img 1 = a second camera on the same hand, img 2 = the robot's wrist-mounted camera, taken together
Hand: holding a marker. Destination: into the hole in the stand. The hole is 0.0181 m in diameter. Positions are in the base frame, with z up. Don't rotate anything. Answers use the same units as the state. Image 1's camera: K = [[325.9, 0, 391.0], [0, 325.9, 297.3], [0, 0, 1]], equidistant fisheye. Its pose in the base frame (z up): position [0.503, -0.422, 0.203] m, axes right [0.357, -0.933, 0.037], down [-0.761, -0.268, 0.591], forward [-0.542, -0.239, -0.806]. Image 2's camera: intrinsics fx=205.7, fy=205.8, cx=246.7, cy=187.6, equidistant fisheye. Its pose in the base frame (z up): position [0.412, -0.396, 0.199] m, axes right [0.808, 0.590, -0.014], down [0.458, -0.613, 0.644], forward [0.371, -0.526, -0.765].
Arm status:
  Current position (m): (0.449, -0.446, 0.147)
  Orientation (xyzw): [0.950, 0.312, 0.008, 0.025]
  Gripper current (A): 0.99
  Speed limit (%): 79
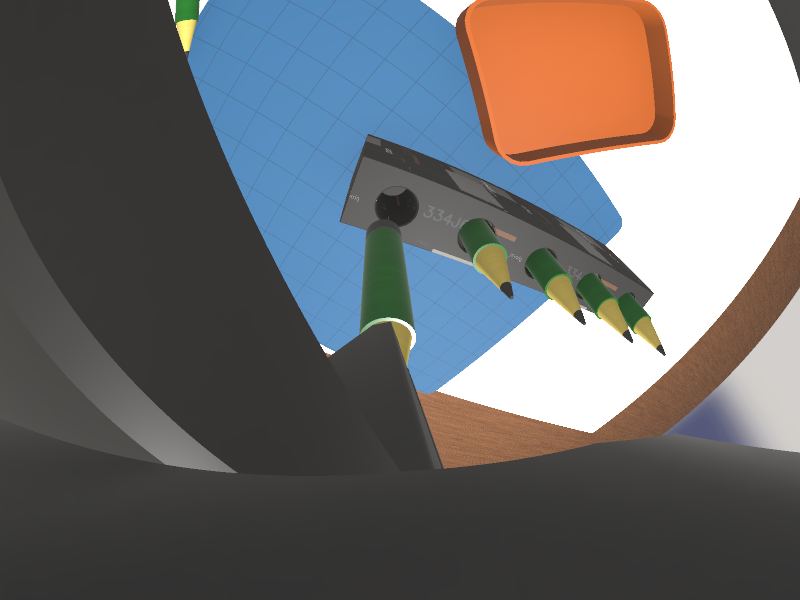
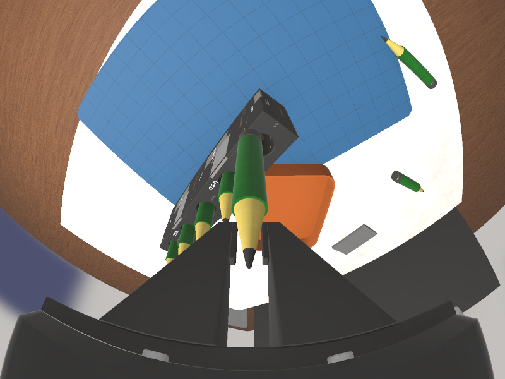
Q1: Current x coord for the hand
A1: 0.449 m
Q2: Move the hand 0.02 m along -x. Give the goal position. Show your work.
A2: Now at (0.449, -0.446, 0.147)
Move by (-0.020, 0.000, 0.000)
x: 0.449 - 0.020 = 0.429
y: -0.446 + 0.000 = -0.446
z: 0.147 + 0.000 = 0.147
Final answer: (0.429, -0.446, 0.147)
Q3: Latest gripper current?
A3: 0.99 A
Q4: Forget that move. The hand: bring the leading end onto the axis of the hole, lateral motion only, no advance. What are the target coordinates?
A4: (0.461, -0.448, 0.147)
